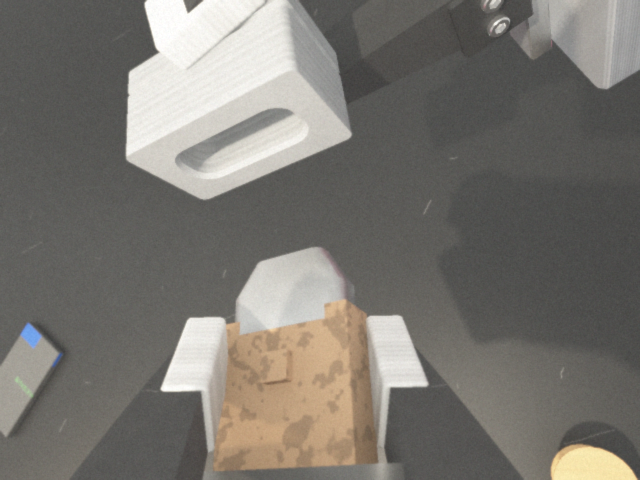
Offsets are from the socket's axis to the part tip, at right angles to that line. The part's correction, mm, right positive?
-9.0 mm

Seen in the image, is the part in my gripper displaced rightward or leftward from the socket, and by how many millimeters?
Rightward, 9.0 mm

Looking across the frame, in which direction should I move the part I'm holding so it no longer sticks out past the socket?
To the left.

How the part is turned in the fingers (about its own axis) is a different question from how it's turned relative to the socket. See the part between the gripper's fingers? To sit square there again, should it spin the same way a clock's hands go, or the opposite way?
It should spin the same way as a clock's hands, by 31°.

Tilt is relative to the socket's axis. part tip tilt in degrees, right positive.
6

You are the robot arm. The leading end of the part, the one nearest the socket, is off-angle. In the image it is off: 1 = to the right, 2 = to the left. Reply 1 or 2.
1

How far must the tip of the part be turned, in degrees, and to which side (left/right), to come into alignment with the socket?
6 degrees, left

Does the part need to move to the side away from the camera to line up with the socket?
No

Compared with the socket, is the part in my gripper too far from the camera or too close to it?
It's too far from the camera.

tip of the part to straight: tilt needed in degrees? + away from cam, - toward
-5°

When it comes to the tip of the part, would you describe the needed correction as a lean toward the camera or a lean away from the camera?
Toward
